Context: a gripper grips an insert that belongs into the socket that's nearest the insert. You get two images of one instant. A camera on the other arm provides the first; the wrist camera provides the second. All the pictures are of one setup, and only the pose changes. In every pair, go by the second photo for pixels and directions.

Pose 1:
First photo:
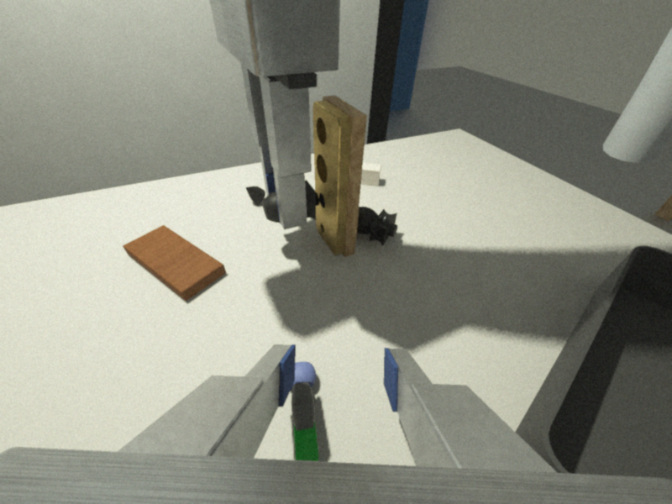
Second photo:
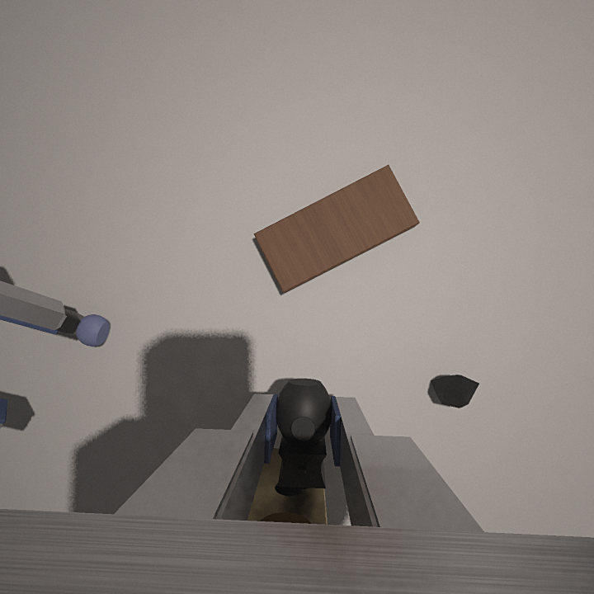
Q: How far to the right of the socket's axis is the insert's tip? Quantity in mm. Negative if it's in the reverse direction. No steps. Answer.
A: 5.7
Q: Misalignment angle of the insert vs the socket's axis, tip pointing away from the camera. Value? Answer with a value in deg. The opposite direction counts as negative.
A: 0
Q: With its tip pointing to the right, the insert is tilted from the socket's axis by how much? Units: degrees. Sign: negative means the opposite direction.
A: 0
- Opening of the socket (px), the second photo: (289, 487)
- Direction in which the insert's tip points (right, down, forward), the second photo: [-0.03, 1.00, -0.04]

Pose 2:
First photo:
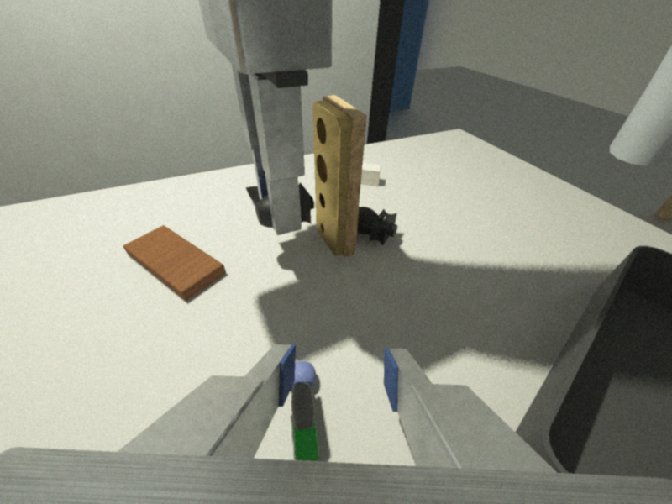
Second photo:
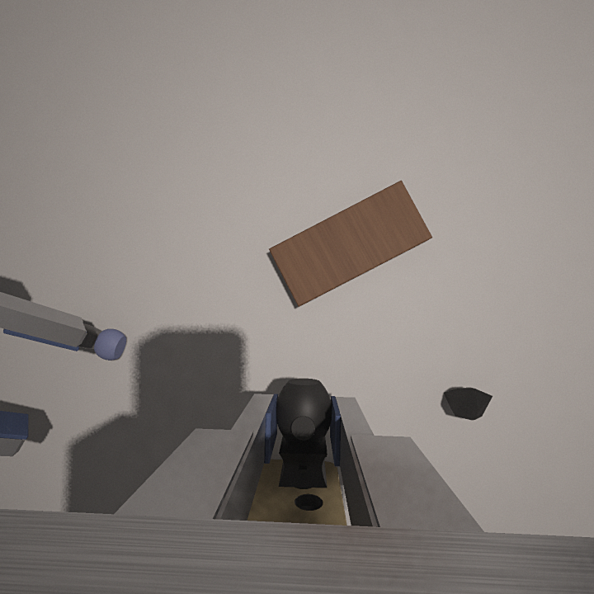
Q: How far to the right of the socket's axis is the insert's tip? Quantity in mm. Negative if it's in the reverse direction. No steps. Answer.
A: -2.7
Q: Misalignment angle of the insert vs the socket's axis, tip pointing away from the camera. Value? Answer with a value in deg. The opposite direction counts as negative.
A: 0
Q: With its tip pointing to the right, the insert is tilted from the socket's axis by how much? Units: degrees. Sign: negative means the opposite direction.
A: 1
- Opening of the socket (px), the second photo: (308, 501)
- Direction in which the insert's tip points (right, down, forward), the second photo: [-0.01, 1.00, -0.05]
